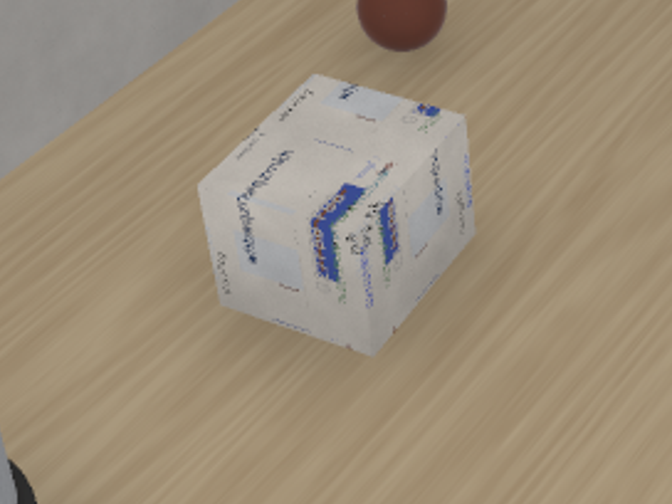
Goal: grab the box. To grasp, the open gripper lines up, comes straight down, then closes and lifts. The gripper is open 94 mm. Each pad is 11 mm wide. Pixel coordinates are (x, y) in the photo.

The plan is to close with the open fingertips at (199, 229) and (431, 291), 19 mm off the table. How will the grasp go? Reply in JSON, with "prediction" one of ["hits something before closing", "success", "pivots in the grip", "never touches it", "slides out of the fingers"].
{"prediction": "success"}
